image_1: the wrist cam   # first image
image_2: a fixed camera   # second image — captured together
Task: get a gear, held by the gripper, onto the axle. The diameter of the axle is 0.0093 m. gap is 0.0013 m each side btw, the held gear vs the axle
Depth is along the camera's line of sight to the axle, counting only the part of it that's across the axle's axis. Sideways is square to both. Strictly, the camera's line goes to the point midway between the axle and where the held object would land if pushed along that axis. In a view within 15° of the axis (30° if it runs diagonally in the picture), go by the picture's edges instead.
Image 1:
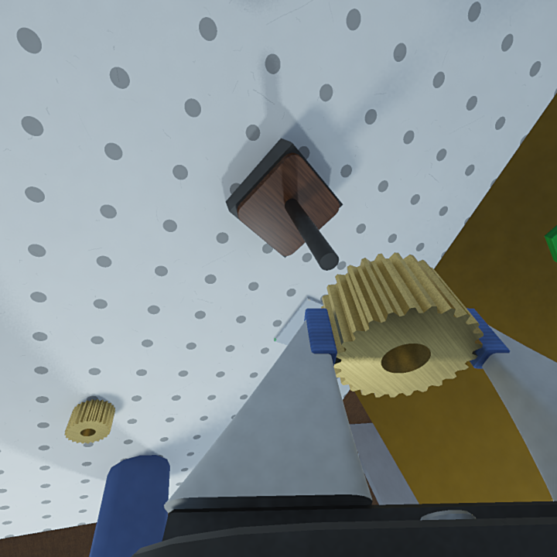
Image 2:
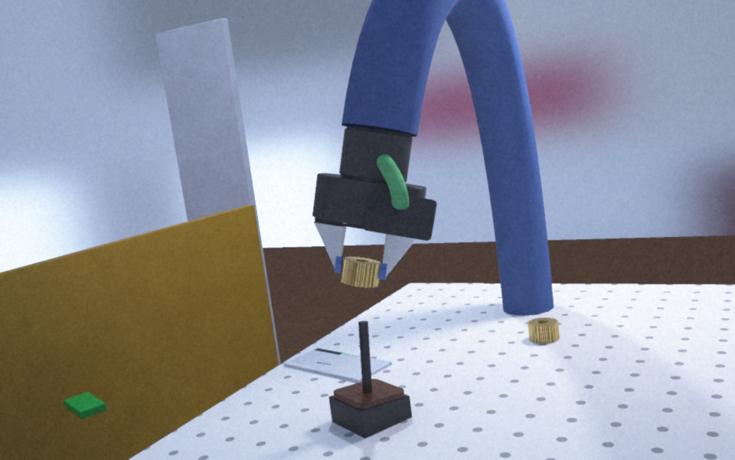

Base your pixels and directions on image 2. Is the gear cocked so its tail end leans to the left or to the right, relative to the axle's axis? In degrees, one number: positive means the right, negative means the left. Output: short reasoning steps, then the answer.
Leading end at (359, 283)
20 mm back along its center line: (361, 261)
If it were straight, that would be at (357, 261)
The difference has a component of 4.1 px to the right
At about 1.09 px/mm, that's 4.1 / 1.09 = 3.8 mm
Its tail end leans asin(3.8 / 20) = 11° that way, so its leading end points to the left
Answer: 11
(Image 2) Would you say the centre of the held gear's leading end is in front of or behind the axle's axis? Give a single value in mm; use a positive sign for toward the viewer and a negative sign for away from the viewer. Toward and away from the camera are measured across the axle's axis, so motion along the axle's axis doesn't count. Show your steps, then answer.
Image 2: leading end at (359, 283), axle at (363, 322)
Image 1: leading end at (378, 301), axle at (329, 262)
Let g be the gap along the axis, d the offset away from image 2's camera, and s the offset to the right in image 2
s ≈ -1.5 mm
In image 2 it looks 35.5 mm out along the axis: 0.97 g + 0.24 d = 35.5
In image 1 it looks 18.4 mm out along the axis: 0.64 g + 0.69 d - 0.33 s = 18.4
Solving: g = 39.2 mm, d = -10.4 mm
Answer: 10.4
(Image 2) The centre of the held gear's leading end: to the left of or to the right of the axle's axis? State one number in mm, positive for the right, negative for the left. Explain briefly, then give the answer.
Leading end at (359, 283), axle at (363, 322)
Gap along the axis ≈ 39.0 mm
Pushed straight on, it lands at (361, 324)
Its miss has a component of 1.6 px to the left
Scale that way ≈ 1.07 px/mm
Offset = 1.6 / 1.07 = 1.5 mm
Answer: -1.5
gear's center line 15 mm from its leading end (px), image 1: (396, 339)
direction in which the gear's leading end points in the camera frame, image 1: [-0.02, -0.60, 0.80]
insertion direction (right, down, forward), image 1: [-0.21, -0.58, 0.79]
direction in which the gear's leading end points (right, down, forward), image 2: [-0.13, 0.98, 0.12]
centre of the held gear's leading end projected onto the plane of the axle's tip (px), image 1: (332, 241)
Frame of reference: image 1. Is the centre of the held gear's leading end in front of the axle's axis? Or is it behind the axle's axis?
in front
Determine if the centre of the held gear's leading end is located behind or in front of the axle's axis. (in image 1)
in front
